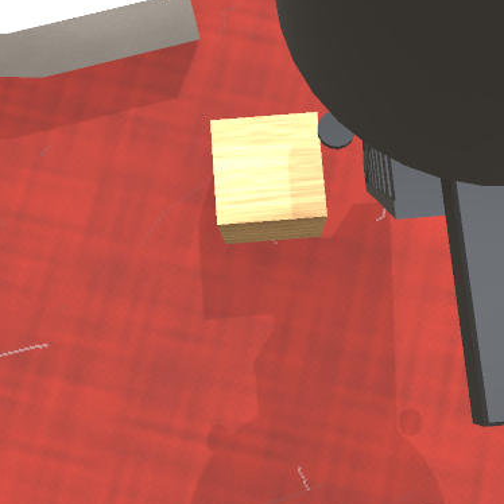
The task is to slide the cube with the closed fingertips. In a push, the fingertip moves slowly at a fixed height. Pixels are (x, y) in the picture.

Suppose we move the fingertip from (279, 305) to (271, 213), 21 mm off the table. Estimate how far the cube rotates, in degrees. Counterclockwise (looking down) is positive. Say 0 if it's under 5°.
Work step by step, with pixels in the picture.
In the picture, it goes mostly up.
The center of mass is at (268, 181). Projected to the push's height, it's at (268, 173).
The push's line passes through the center of mass.
Pushing up, through the center of mass, slides it with almost no turn.
Answer: 0
